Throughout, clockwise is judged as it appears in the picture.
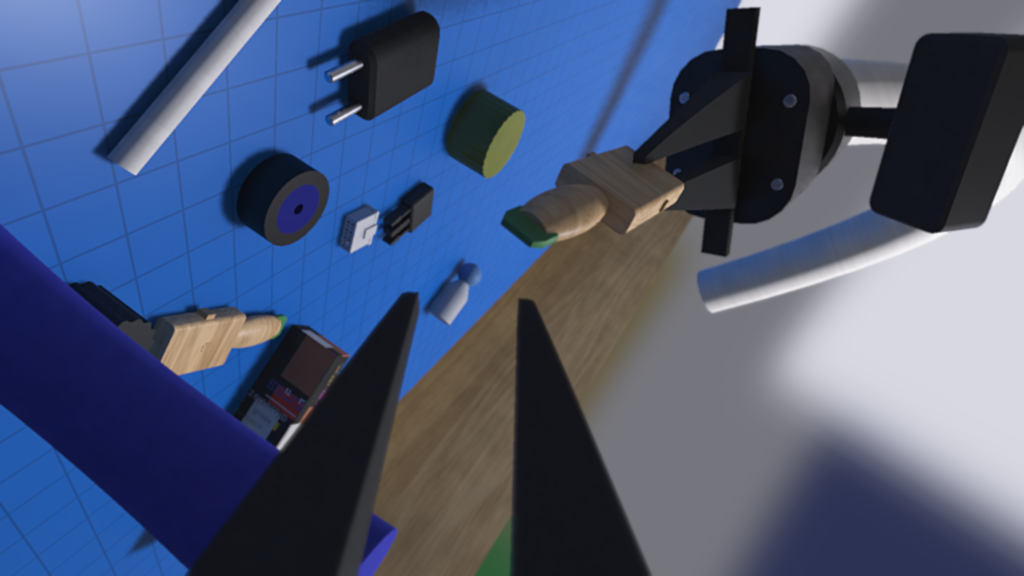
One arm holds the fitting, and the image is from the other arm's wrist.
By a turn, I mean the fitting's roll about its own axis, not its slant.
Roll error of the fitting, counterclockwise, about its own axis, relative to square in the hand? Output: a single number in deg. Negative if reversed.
-27
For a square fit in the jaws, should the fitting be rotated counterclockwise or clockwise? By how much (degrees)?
Counterclockwise, 27°
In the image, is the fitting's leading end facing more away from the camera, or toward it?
Toward
